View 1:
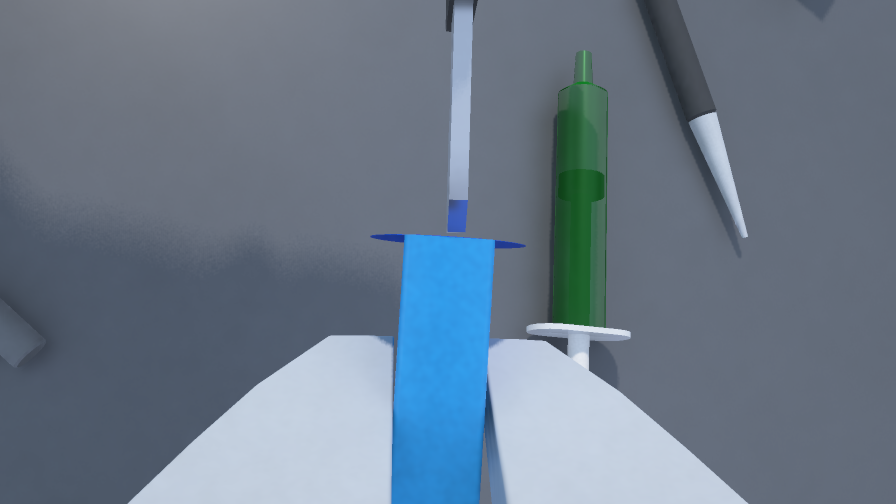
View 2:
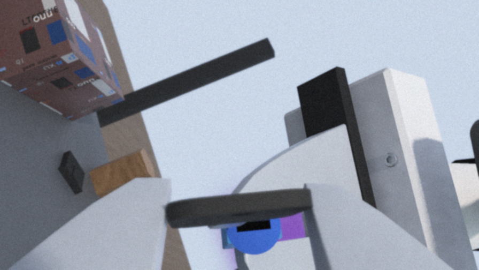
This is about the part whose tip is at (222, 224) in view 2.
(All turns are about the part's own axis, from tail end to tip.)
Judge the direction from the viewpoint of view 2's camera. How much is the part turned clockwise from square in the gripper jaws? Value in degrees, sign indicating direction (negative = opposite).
-8
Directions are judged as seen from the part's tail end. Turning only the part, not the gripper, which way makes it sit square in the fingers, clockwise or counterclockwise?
clockwise
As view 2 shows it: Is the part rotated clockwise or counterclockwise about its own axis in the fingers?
counterclockwise
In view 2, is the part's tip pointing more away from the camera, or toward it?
away
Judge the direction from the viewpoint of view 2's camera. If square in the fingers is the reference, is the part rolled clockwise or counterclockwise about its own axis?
counterclockwise
